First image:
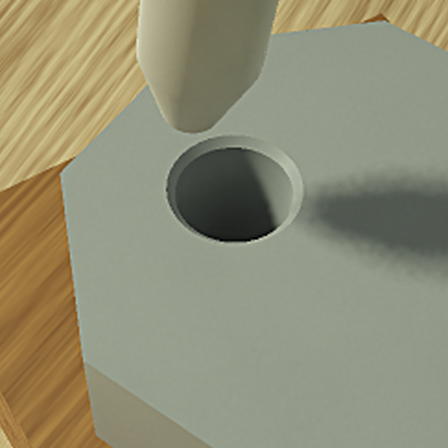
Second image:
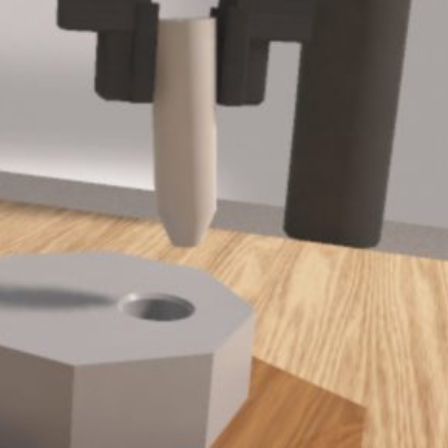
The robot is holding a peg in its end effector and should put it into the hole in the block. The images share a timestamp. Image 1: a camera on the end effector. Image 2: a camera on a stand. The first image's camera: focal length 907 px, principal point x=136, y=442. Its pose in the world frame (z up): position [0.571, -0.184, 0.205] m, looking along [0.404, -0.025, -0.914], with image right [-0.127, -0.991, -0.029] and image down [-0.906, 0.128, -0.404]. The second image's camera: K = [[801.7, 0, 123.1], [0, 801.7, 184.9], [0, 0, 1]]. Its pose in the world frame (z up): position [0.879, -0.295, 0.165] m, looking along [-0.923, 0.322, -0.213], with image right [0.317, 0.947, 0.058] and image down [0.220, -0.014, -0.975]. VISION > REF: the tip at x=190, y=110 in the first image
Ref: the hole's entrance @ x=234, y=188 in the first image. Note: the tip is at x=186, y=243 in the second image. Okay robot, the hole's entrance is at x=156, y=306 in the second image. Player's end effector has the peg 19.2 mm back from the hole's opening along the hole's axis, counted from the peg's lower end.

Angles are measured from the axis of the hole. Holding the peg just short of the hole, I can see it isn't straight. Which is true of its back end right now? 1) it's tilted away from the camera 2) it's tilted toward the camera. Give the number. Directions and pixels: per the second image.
2
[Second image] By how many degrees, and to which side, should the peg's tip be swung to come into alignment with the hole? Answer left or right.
5 degrees, left
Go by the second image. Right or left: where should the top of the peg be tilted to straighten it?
right
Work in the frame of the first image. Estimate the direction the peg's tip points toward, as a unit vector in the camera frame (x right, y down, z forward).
[-0.07, 0.41, 0.91]
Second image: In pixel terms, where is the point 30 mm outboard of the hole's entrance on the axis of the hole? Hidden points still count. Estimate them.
x=163, y=208
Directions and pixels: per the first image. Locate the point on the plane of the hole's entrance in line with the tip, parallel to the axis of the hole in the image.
x=187, y=194
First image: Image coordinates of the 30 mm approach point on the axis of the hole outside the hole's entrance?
x=249, y=47
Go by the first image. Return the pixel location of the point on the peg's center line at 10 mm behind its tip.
x=199, y=58
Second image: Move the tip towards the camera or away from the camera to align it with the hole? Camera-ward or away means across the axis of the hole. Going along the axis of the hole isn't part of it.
Towards
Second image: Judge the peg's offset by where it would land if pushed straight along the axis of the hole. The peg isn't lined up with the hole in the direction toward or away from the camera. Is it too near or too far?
Too far
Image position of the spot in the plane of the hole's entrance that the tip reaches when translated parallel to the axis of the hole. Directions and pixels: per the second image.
x=181, y=304
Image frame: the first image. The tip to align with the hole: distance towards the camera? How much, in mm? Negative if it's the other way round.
-1.7
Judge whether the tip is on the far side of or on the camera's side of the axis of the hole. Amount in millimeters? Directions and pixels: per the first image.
1.7 mm to the camera's side
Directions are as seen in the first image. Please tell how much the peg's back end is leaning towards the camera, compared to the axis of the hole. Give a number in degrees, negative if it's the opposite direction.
-1
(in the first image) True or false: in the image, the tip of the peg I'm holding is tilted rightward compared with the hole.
False
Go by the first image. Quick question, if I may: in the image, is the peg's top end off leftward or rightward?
It is off 6° rightward.
